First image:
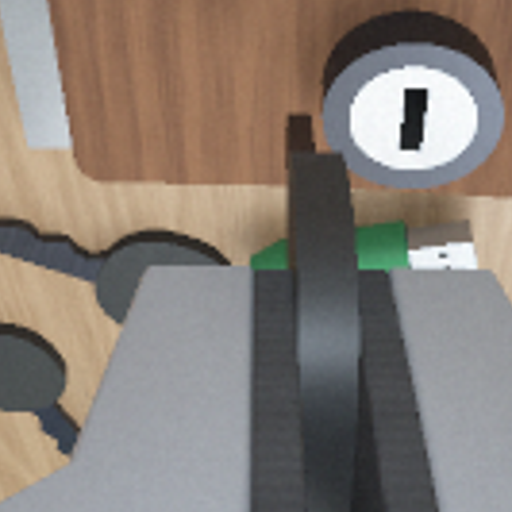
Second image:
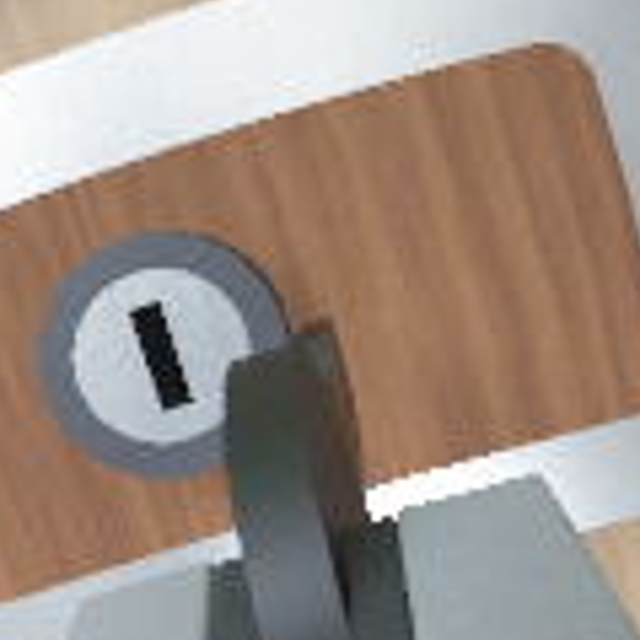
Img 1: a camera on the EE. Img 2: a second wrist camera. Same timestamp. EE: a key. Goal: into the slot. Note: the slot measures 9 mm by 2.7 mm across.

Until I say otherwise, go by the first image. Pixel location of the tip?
(297, 142)
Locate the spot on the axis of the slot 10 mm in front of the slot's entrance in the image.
(419, 174)
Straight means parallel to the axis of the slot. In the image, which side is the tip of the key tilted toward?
Left
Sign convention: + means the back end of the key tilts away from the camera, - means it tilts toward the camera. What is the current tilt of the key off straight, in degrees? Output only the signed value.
-16
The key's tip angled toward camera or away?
away
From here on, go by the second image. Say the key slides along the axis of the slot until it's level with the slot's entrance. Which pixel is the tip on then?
(320, 329)
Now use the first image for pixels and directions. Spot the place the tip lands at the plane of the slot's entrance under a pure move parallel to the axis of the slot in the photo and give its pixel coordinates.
(298, 101)
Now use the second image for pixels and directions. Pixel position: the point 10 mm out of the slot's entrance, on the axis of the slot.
(146, 368)
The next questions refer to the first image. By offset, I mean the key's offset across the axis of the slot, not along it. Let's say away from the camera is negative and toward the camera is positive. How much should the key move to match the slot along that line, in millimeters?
-3 mm
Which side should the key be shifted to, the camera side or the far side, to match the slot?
The far side, 3 mm.
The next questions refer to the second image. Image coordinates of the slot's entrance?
(161, 356)
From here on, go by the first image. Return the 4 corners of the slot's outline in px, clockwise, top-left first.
(405, 87), (429, 89), (421, 151), (398, 149)
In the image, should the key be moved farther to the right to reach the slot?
Yes
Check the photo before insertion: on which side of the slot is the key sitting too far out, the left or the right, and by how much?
The left, 13 mm
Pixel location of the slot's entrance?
(413, 120)
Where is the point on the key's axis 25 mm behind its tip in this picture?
(306, 248)
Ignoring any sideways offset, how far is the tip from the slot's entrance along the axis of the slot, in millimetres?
8 mm
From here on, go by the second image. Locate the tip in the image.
(320, 336)
